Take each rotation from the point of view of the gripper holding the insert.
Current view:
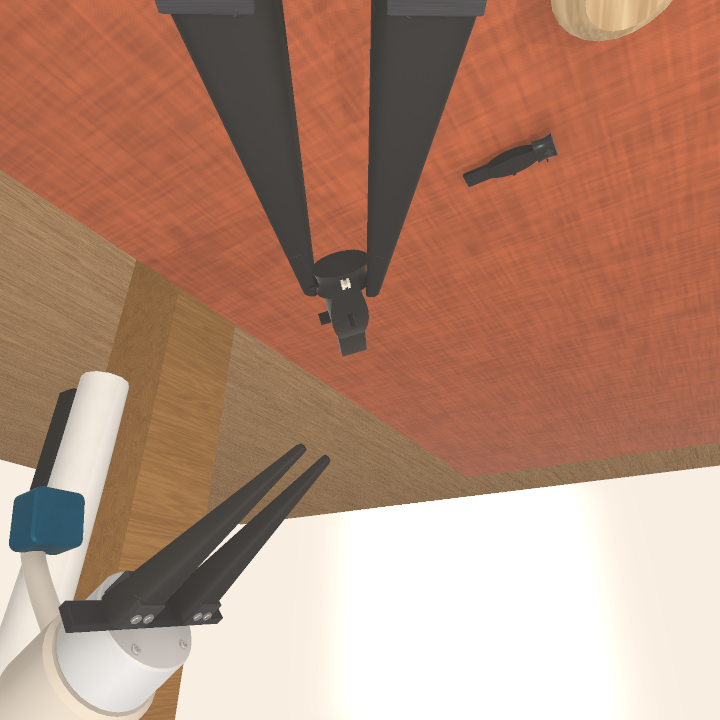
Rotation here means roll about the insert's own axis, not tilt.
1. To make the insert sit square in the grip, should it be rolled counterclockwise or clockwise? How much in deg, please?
Clockwise, 17°
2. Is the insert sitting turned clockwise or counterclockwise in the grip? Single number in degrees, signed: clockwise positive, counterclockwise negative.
-17
